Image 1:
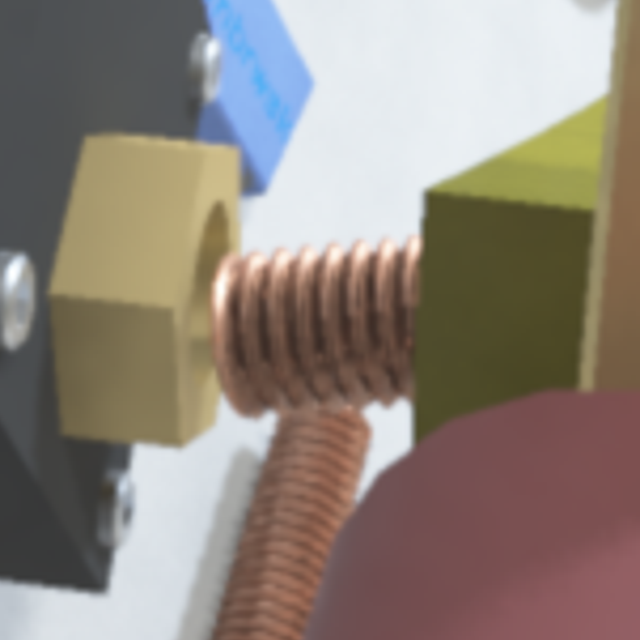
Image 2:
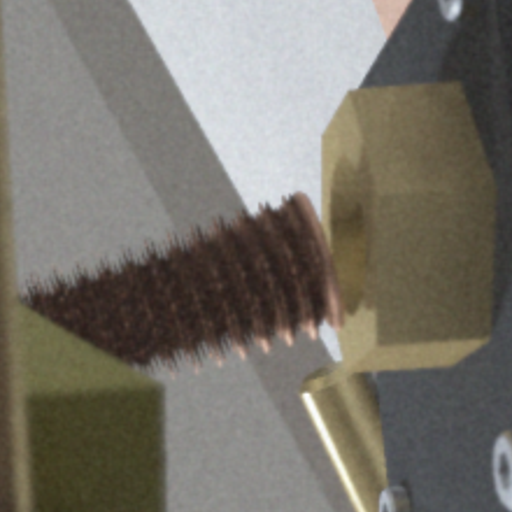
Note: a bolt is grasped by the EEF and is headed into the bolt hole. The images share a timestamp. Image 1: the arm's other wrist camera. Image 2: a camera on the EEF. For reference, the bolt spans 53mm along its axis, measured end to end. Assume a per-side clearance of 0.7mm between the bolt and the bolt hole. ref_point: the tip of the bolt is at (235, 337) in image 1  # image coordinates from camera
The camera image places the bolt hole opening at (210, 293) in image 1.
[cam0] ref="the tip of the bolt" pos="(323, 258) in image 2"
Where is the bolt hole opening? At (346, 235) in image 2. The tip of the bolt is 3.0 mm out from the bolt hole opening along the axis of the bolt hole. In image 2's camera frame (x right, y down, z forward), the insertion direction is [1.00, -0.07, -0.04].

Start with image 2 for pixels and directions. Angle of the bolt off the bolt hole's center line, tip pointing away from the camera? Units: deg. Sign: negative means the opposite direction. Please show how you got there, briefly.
If it were straight, the bolt would be seen about 79° from end-on
It's seen about 83° from end-on
Its rear end leans 83 - 79 = 4° away from the camera, so its tip points towards the camera
=> -4
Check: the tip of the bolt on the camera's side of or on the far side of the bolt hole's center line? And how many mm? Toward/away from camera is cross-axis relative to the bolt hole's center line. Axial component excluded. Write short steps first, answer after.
Image 2: tip at (323, 258), bolt hole at (346, 235)
Image 1: tip at (235, 337), bolt hole at (210, 293)
Let g be the gap along the axis, d the offset away from image 2's camera, and s the offset downward in image 2
s ≈ 1.8 mm
In image 2 it looks 1.9 mm out along the axis: 0.98 g + 0.21 d = 1.9
In image 1 it looks 2.8 mm across the axis (down is positive): -0.79 d - 0.61 s = 2.8
Solving: g = 3.0 mm, d = -4.9 mm
=> Camera's side, 4.9 mm
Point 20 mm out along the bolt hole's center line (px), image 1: (482, 323)
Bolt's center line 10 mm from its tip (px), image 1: (371, 324)
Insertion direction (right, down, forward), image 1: [-0.99, -0.10, -0.09]
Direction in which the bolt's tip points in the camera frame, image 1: [-0.99, 0.10, 0.03]
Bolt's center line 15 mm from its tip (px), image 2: (141, 313)
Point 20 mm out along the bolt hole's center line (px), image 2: (103, 252)
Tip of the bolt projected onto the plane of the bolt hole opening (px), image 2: (361, 256)
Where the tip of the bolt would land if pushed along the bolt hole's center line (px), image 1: (194, 332)
